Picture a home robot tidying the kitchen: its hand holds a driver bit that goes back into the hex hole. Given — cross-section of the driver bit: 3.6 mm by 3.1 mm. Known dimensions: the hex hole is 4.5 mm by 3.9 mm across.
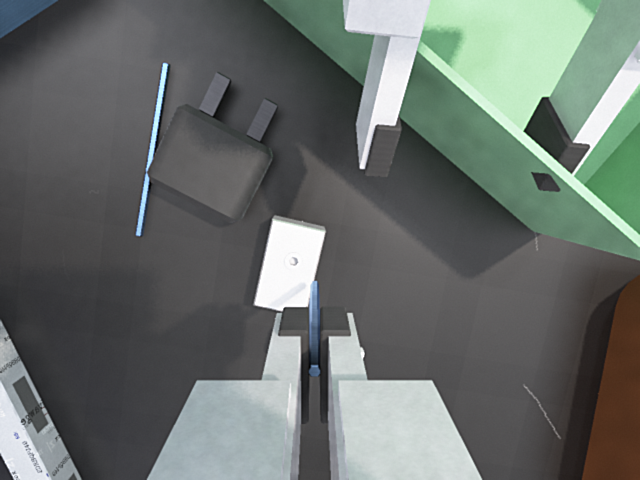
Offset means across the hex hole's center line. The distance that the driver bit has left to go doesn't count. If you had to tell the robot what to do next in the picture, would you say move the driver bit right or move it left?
I'd say move it left.
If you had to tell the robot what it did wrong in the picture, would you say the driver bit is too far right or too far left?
I'd say it's too far right.
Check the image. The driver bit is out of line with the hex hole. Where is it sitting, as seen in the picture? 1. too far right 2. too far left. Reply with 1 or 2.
1
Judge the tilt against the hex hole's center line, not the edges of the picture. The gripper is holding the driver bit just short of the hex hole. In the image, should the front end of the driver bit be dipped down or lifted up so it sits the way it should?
down
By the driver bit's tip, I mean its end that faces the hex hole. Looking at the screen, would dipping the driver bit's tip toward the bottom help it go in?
Yes
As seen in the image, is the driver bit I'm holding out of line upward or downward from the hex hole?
downward
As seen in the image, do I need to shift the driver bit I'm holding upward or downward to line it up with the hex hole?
upward
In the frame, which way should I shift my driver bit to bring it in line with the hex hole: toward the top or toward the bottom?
top
